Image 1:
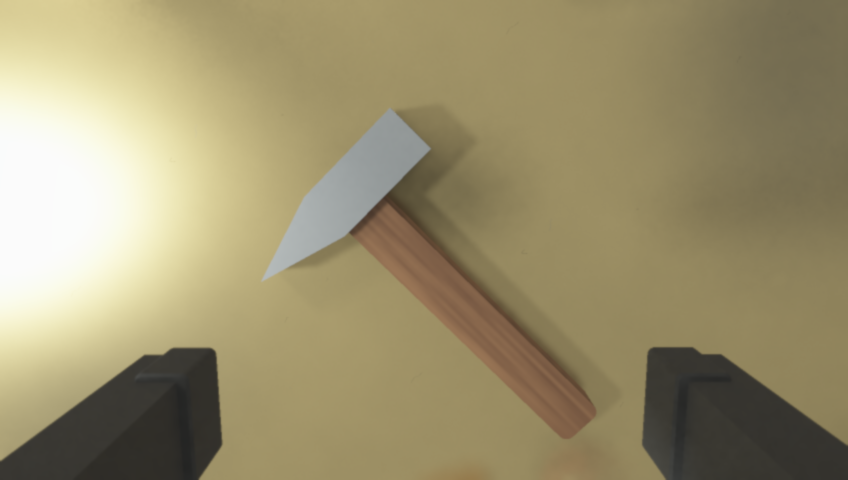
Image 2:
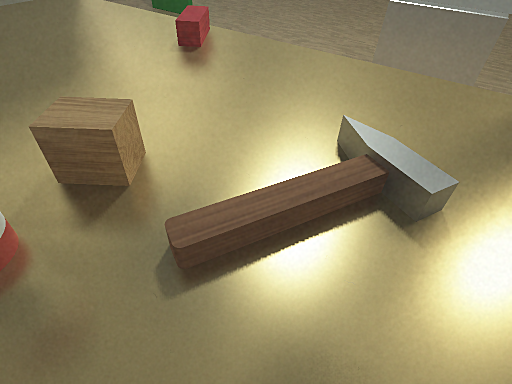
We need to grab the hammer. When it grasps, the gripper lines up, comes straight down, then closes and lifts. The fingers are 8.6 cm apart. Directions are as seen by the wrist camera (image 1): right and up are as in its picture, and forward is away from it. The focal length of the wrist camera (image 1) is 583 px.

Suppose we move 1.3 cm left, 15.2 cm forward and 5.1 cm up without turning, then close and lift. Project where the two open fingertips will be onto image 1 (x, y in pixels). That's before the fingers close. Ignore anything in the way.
(306, 200) and (492, 199)

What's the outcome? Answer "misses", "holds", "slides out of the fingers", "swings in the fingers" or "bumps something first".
bumps something first

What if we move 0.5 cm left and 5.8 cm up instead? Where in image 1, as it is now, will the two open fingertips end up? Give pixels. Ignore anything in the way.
(195, 111) and (619, 109)
